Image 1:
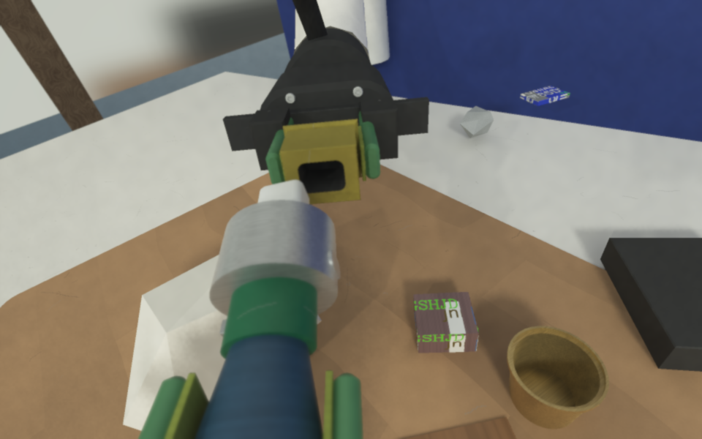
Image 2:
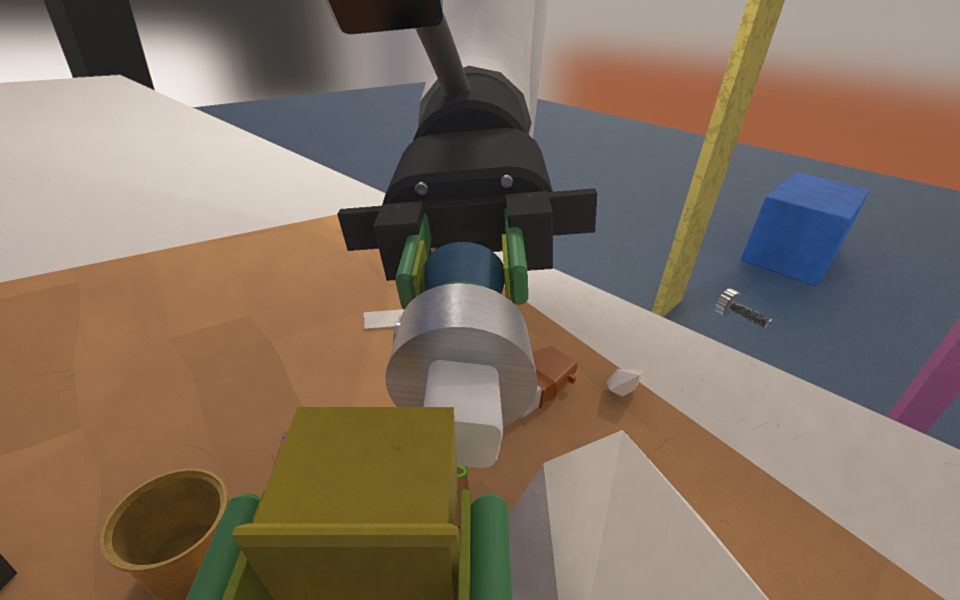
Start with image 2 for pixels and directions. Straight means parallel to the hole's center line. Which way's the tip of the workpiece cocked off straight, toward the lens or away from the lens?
Toward

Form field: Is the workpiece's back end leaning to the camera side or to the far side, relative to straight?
The back end leans 12° to the far side.

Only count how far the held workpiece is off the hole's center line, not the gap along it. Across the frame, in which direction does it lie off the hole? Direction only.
right

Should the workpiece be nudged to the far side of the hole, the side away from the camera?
No
